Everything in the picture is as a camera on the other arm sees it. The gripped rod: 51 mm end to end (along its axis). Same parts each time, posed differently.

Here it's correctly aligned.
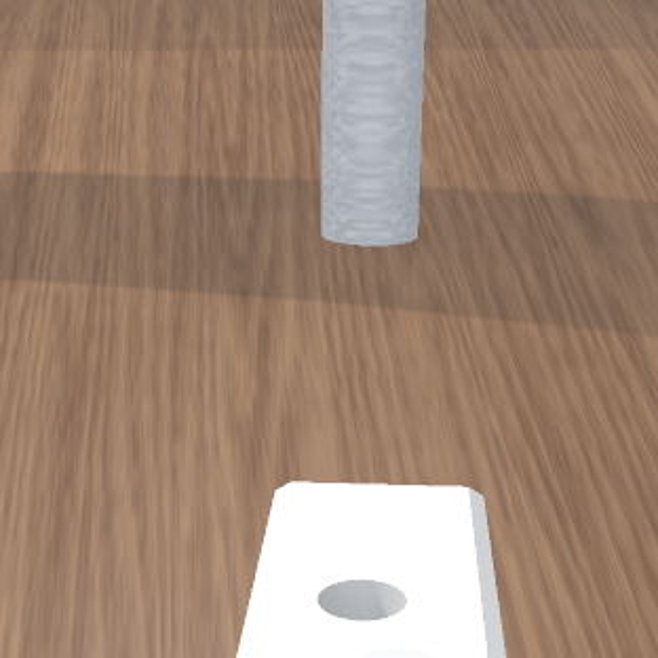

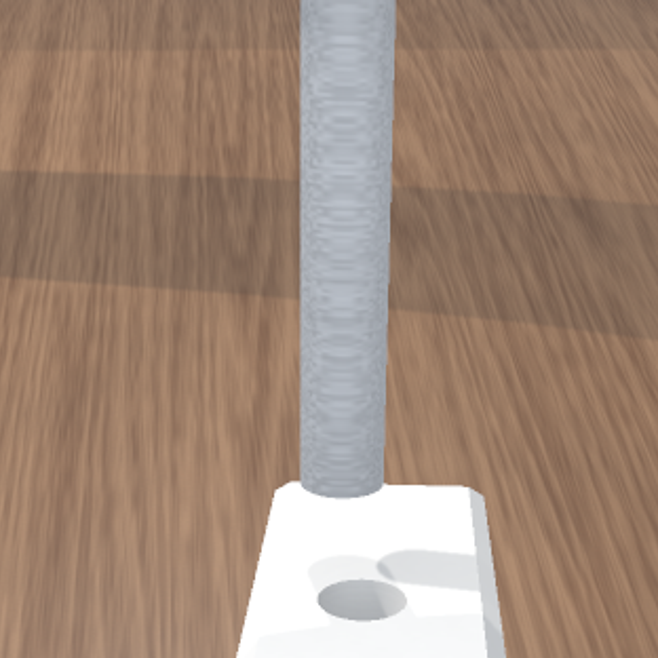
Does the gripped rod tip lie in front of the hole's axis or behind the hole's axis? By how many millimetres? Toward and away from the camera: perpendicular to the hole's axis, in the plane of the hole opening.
5 mm behind

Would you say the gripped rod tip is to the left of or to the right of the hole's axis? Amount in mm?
1 mm left

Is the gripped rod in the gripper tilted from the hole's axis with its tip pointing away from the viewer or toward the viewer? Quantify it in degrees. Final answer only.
0 degrees

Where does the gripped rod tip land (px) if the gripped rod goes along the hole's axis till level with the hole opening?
[340, 558]

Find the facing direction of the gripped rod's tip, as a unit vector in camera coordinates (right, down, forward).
[-0.02, 0.92, 0.40]

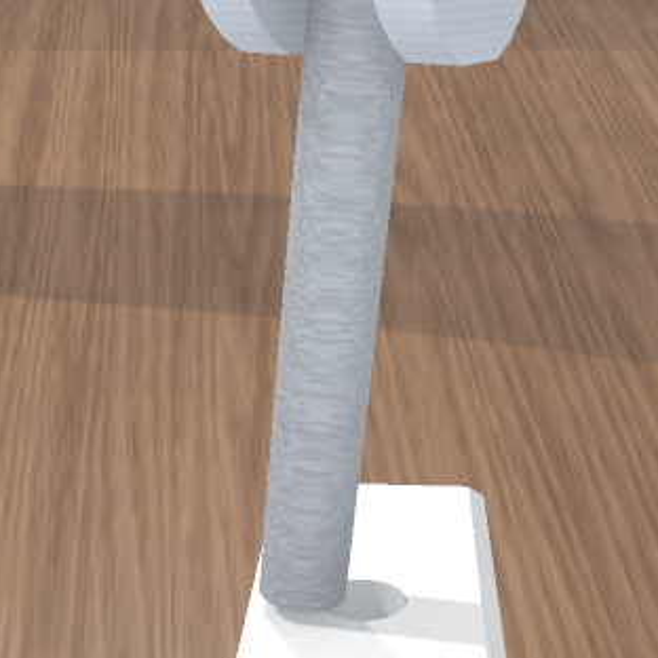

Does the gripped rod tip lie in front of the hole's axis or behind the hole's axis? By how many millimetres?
1 mm in front

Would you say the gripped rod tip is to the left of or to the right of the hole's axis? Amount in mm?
3 mm left

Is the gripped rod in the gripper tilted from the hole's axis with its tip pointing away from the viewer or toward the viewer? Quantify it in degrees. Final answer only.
2 degrees away

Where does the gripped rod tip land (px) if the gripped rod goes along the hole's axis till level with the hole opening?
[302, 603]

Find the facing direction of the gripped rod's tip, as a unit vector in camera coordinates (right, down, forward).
[-0.11, 0.90, 0.42]

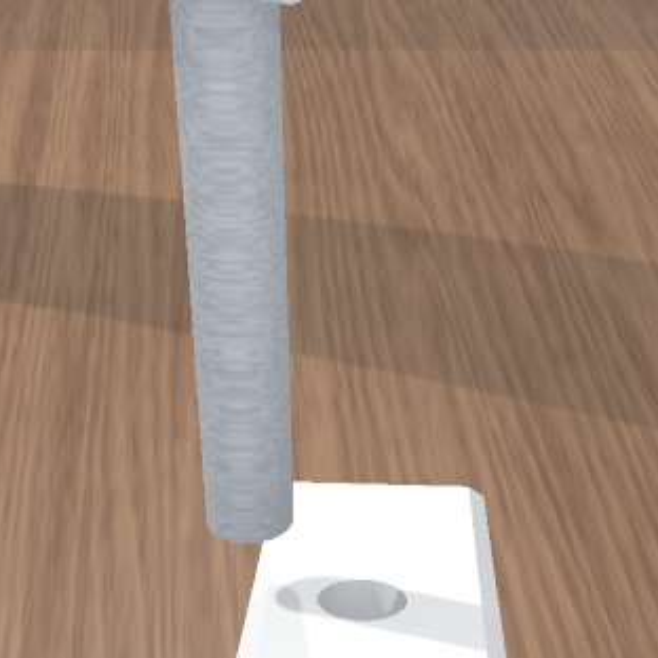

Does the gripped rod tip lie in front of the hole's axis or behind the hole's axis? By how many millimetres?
2 mm behind

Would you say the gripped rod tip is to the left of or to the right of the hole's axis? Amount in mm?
6 mm left

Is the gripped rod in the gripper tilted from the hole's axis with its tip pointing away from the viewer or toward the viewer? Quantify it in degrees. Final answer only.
10 degrees away

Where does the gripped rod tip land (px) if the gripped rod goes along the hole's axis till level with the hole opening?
[251, 586]

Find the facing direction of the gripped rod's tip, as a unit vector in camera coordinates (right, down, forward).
[-0.01, 0.83, 0.55]

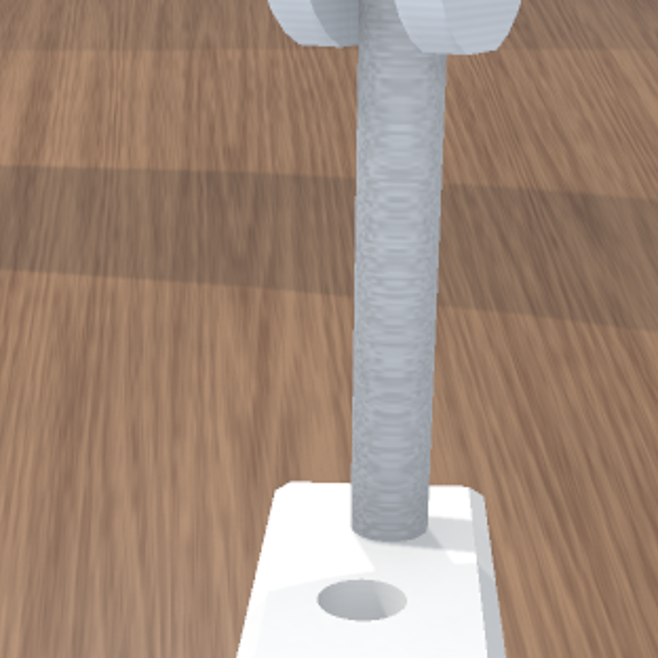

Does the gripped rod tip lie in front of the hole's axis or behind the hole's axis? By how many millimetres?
10 mm behind

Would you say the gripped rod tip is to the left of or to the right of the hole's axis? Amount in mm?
2 mm right

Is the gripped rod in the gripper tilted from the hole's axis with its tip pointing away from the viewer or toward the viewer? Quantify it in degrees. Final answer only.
0 degrees

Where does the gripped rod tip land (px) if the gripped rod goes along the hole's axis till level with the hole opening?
[389, 528]

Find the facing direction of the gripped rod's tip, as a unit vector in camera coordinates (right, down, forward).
[-0.02, 0.92, 0.39]

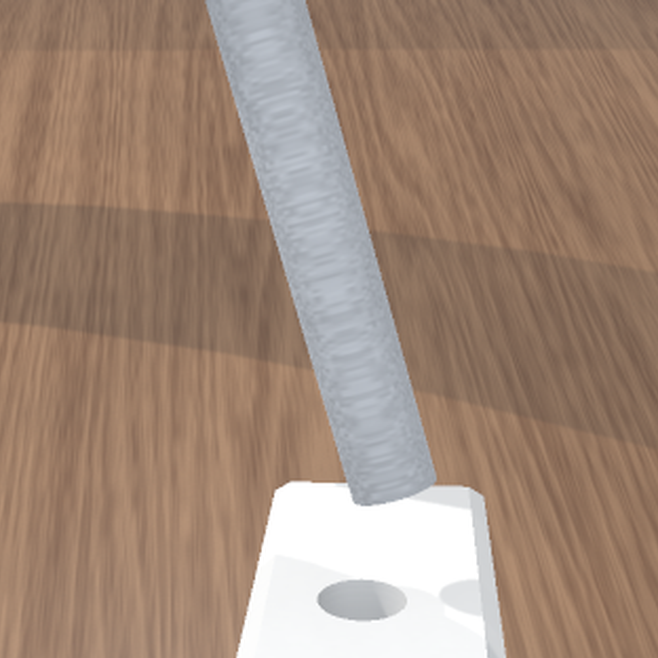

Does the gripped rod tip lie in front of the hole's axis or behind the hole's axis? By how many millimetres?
2 mm behind

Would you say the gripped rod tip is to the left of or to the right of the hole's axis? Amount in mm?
2 mm right

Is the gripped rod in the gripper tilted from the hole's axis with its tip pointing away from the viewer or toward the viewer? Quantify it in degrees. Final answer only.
7 degrees toward

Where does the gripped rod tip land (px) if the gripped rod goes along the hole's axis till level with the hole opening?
[391, 587]

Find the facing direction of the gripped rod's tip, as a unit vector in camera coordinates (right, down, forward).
[0.27, 0.93, 0.27]

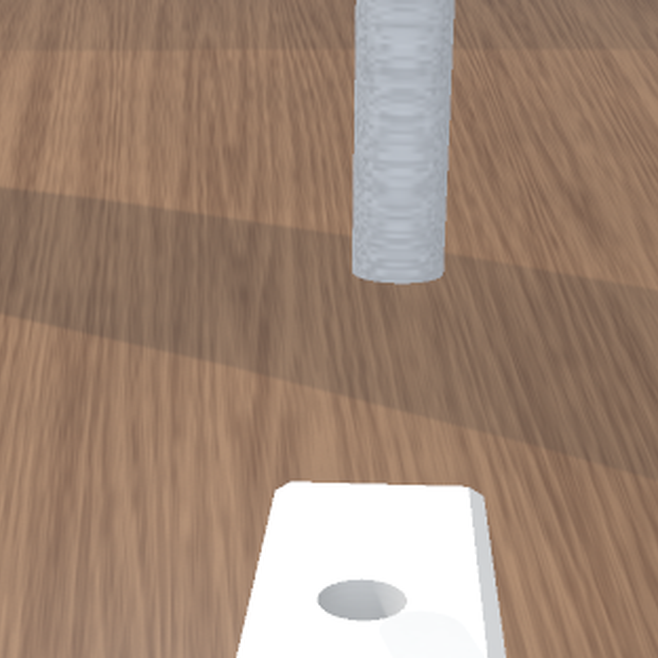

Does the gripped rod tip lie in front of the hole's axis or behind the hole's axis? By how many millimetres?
3 mm behind

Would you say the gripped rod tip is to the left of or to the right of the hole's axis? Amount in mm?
2 mm right

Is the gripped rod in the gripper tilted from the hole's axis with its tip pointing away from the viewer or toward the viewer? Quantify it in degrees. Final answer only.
0 degrees

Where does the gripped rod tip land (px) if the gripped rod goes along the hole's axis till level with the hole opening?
[389, 575]

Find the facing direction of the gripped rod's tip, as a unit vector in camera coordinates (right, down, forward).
[-0.02, 0.92, 0.40]

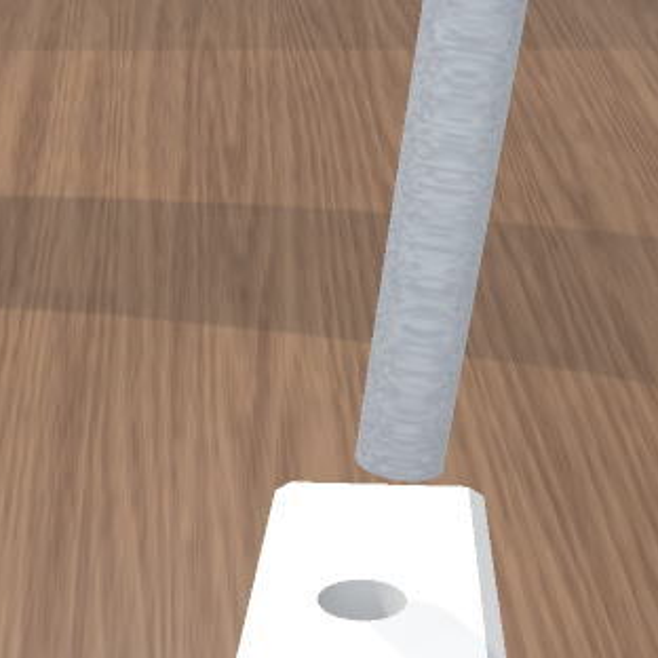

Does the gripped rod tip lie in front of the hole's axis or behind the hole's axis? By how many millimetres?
1 mm behind

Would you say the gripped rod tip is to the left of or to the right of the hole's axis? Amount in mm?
2 mm right

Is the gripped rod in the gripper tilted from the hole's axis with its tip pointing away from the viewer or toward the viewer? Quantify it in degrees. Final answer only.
2 degrees away

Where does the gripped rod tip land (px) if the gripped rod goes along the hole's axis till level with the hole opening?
[395, 594]

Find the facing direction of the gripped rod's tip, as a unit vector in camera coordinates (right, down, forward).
[-0.14, 0.89, 0.42]
